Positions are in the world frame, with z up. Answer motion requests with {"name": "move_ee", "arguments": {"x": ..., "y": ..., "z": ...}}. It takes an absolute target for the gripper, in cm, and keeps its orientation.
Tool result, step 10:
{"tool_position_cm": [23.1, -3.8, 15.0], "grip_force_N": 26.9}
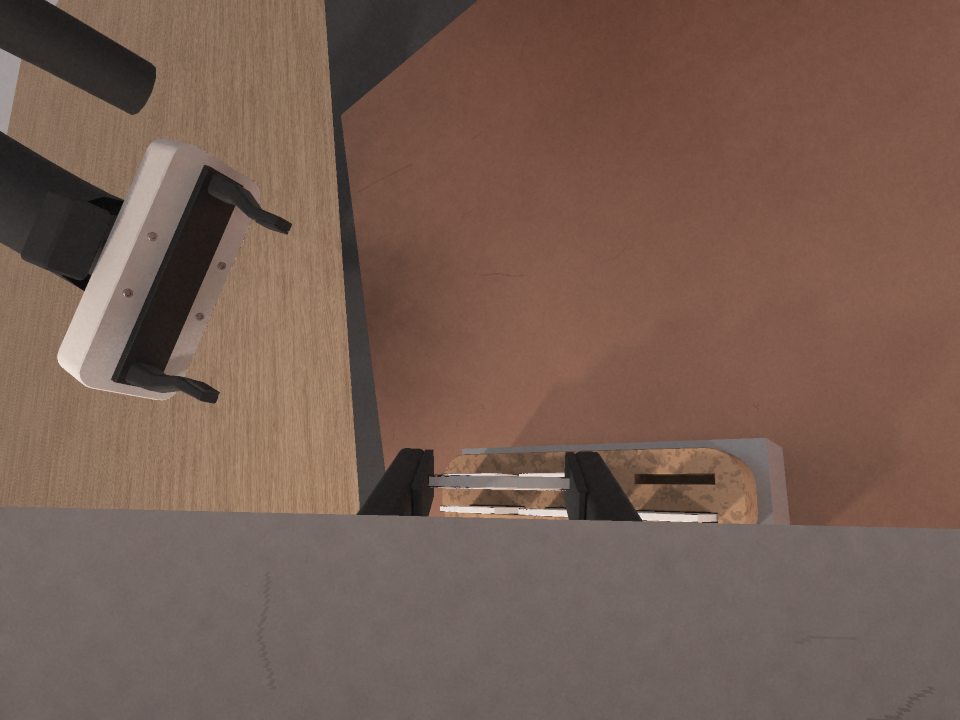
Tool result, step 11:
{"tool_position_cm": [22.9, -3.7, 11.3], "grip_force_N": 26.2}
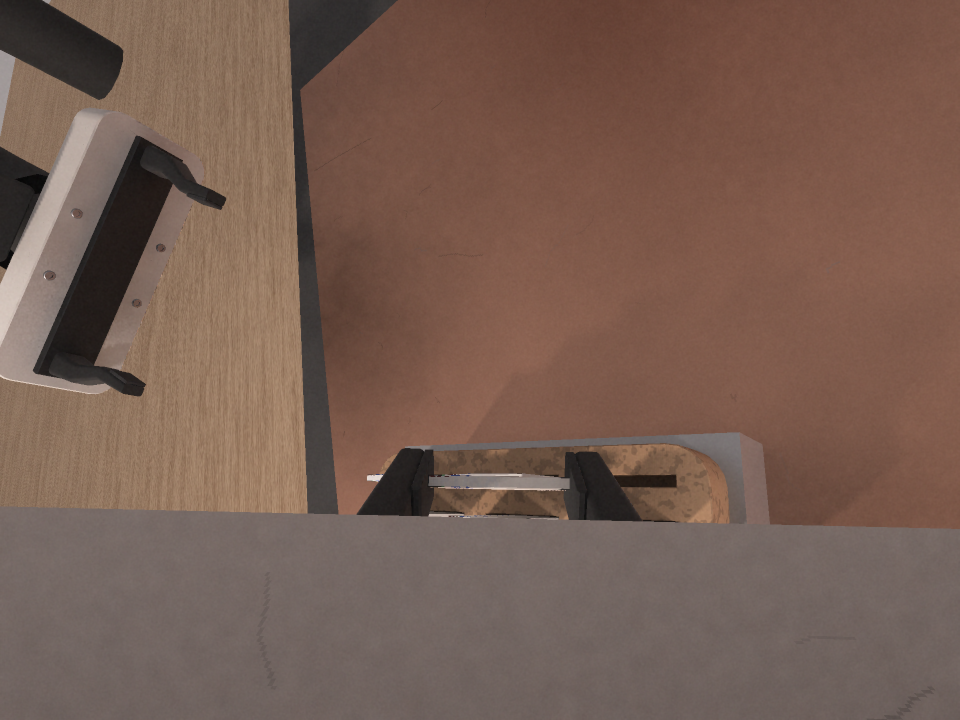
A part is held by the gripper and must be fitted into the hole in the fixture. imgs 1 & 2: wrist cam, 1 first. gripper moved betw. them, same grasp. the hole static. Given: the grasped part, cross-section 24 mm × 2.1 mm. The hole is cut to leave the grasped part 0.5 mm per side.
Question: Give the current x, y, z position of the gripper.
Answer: [22.9, -3.7, 11.3]
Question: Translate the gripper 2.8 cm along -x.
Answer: {"name": "move_ee", "arguments": {"x": 20.1, "y": -3.7, "z": 11.3}}
